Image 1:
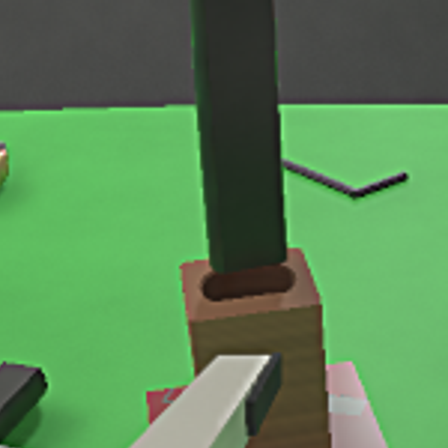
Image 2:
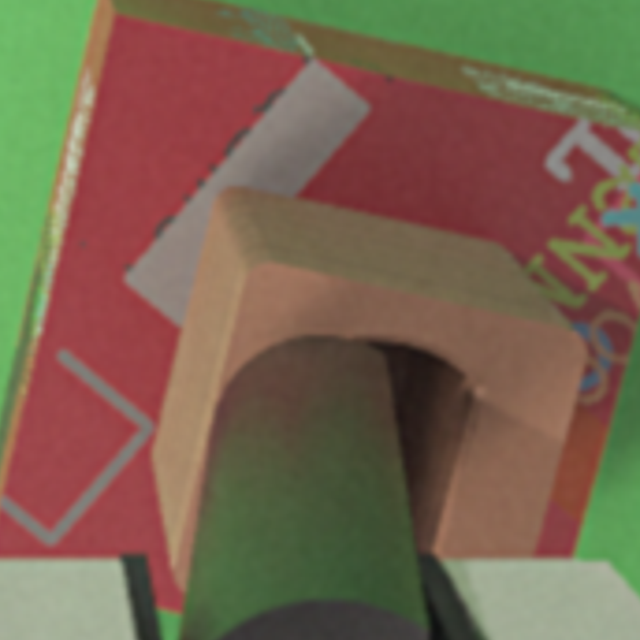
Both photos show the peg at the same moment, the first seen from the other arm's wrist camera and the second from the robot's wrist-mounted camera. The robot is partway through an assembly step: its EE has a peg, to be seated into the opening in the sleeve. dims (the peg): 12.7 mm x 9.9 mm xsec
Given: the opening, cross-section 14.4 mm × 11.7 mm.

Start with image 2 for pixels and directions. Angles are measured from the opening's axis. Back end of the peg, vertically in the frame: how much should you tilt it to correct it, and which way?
2°, down

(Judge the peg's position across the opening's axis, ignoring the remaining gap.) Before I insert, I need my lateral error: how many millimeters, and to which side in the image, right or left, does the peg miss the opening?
3.6 mm, left

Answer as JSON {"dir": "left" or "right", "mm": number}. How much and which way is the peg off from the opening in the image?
{"dir": "left", "mm": 3.6}

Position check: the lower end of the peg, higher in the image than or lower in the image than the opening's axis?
higher

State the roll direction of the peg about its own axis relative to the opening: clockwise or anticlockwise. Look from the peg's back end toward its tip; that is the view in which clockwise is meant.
anticlockwise

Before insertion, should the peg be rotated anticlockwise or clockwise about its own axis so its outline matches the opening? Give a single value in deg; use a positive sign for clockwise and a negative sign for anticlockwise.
13

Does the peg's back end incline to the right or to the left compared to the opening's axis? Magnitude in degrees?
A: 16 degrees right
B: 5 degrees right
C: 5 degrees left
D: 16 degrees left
C
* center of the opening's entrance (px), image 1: (247, 282)
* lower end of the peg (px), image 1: (248, 260)
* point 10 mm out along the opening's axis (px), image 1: (241, 223)
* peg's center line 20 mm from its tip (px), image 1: (239, 137)
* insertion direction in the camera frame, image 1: [0.00, 0.88, 0.48]
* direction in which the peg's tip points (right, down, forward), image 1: [0.01, 0.92, 0.39]
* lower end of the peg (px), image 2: (319, 442)
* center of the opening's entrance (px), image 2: (378, 463)
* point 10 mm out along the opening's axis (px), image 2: (398, 506)
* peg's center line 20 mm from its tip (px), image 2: (321, 515)
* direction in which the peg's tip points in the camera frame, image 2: [0.10, -0.17, 0.98]
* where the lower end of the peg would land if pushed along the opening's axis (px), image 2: (316, 435)
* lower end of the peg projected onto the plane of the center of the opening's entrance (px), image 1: (249, 270)
